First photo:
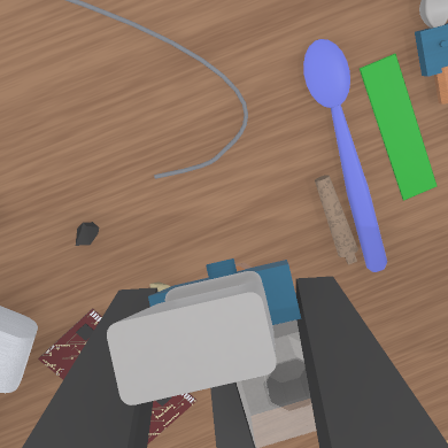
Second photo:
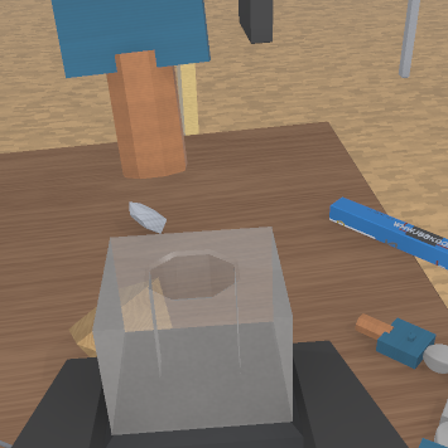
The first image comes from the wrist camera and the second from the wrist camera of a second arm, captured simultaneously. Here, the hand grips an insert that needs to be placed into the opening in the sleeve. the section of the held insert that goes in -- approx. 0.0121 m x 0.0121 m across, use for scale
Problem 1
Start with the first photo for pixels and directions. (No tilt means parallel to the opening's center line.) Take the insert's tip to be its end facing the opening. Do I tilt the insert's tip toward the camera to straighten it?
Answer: Yes.

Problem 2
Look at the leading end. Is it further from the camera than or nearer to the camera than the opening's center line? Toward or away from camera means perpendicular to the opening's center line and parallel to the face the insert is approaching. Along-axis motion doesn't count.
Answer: Nearer

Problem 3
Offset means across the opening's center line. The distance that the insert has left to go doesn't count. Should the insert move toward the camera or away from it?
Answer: away

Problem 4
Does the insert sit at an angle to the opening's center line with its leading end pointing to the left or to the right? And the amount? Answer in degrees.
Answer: 3.3° right

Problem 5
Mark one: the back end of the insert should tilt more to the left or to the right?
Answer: right

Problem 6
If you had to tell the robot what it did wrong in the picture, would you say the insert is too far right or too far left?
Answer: I'd say it's too far left.

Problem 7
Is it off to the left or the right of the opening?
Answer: left
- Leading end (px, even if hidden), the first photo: [240, 288]
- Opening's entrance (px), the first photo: [293, 386]
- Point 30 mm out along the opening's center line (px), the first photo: [311, 442]
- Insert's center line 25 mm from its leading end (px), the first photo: [233, 296]
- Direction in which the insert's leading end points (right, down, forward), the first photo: [0.02, 0.03, 1.00]
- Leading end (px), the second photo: [156, 172]
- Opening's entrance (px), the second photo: [191, 272]
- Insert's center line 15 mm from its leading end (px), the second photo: [144, 92]
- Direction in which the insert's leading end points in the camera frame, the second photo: [0.11, 0.93, 0.35]
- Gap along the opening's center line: 4.7 mm
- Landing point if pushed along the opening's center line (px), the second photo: [158, 194]
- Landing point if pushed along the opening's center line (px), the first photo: [239, 283]
